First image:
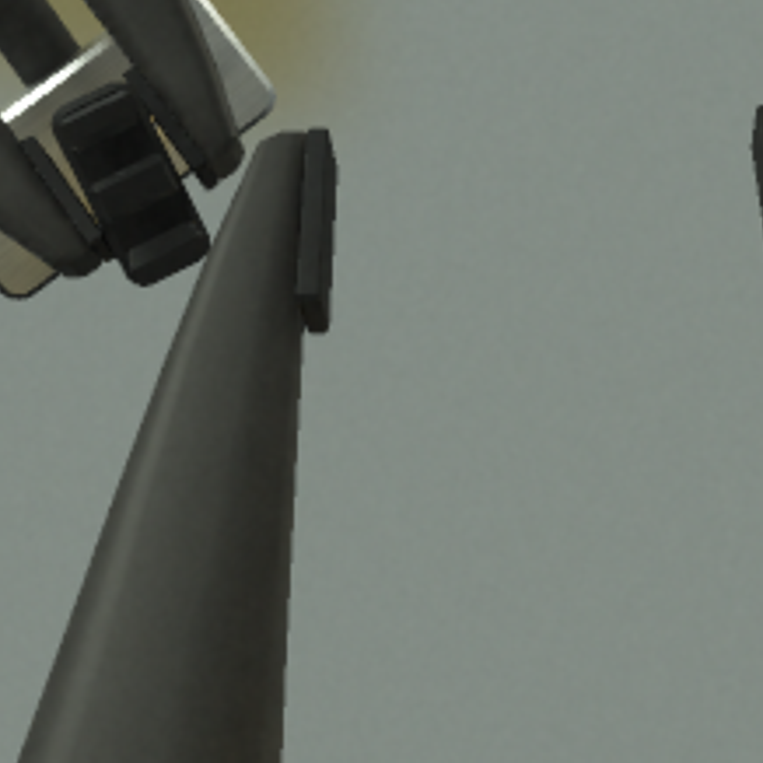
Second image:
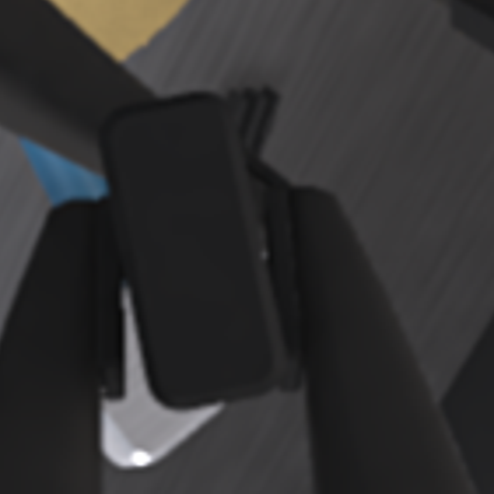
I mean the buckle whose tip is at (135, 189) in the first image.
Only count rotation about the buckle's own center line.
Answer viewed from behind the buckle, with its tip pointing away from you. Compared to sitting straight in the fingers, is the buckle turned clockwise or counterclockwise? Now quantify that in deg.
Counterclockwise, 9 degrees

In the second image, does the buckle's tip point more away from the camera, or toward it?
Away
